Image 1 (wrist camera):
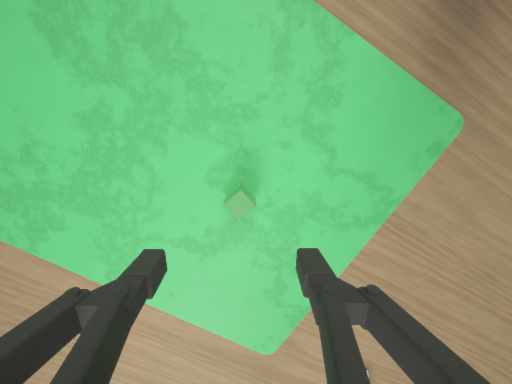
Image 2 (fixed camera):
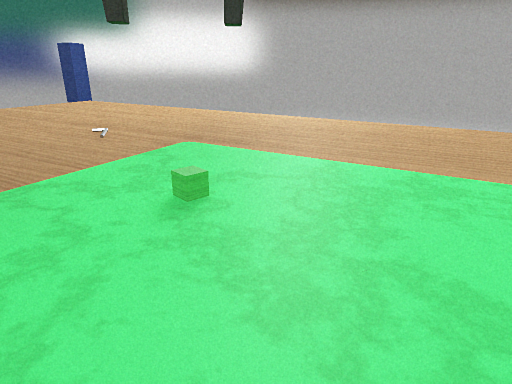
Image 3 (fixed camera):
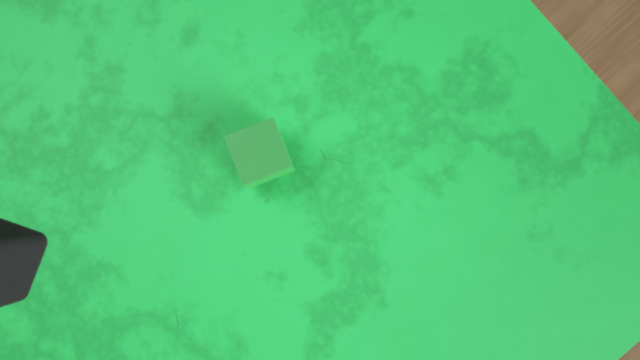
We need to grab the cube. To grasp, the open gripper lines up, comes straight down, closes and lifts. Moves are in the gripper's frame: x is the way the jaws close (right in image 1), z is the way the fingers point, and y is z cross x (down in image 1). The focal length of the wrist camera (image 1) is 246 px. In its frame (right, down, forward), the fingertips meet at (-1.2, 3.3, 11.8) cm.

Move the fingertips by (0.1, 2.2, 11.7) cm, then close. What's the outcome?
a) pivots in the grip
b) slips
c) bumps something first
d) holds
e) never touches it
b

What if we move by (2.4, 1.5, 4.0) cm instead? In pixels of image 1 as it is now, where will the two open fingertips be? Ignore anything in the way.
(225, 243) and (320, 243)

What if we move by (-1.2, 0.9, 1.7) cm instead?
(157, 256) and (269, 255)

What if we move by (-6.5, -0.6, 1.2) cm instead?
(46, 238) and (168, 237)

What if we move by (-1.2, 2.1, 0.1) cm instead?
(148, 294) and (270, 293)

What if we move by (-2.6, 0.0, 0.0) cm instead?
(111, 260) and (241, 259)

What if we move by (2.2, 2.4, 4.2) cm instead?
(223, 254) and (315, 254)

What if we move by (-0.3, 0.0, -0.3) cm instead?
(158, 264) and (291, 263)
